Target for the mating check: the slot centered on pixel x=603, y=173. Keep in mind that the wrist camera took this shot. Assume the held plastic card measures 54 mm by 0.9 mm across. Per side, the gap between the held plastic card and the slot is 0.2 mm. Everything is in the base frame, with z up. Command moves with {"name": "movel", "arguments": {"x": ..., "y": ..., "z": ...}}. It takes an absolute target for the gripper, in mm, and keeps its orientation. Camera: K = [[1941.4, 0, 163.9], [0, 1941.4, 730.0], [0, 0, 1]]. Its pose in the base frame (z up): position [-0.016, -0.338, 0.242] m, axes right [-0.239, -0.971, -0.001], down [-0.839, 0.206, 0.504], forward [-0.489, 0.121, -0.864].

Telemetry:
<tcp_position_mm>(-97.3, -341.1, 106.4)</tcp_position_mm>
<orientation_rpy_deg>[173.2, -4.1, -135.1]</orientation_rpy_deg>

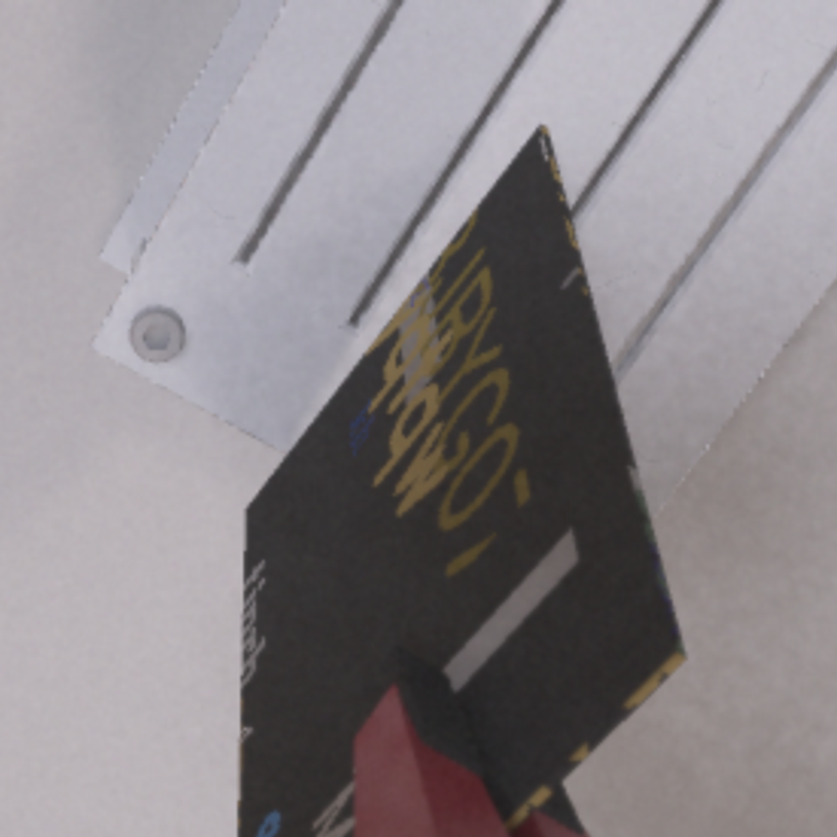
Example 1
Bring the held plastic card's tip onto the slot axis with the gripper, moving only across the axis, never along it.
{"name": "movel", "arguments": {"x": -87.6, "y": -366.6, "z": 106.4}}
